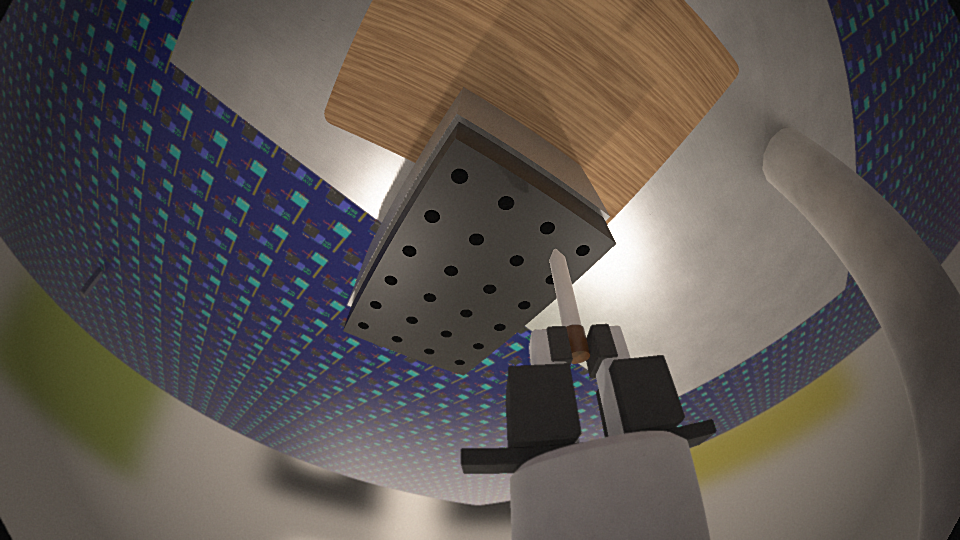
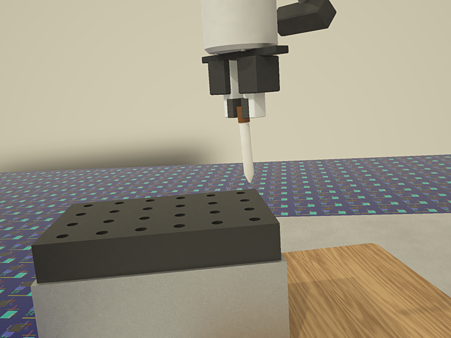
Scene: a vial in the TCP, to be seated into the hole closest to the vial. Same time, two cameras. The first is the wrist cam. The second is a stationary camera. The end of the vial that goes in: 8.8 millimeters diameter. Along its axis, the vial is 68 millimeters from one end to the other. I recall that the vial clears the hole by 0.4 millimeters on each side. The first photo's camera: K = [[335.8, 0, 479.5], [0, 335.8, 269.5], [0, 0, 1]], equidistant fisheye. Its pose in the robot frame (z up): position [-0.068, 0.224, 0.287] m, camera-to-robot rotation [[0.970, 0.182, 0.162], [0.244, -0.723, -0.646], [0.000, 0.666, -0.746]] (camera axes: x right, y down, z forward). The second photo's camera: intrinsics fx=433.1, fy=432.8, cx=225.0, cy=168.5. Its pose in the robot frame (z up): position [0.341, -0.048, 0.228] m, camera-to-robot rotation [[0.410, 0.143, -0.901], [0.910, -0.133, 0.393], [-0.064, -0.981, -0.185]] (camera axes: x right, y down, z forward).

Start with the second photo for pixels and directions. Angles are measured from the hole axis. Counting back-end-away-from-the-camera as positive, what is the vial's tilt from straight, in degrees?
-2 degrees
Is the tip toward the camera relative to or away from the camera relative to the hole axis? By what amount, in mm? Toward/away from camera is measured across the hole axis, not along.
away, 1.4 mm
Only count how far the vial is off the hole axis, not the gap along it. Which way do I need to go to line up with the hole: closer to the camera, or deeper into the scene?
Closer to the camera.
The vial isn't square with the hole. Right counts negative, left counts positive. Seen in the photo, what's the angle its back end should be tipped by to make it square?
-2°
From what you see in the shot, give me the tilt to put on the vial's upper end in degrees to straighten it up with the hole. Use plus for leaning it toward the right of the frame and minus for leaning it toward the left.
2°
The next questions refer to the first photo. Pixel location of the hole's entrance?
(547, 228)
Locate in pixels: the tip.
(555, 250)
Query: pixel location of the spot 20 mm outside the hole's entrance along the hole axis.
(552, 248)
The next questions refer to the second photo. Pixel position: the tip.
(249, 182)
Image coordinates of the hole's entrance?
(249, 209)
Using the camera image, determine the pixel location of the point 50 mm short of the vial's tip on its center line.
(244, 127)
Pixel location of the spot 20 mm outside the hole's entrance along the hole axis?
(248, 187)
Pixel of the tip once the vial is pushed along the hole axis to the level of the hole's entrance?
(251, 208)
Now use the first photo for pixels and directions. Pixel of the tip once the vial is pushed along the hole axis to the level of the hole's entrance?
(548, 225)
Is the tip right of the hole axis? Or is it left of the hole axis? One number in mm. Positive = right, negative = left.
0.9
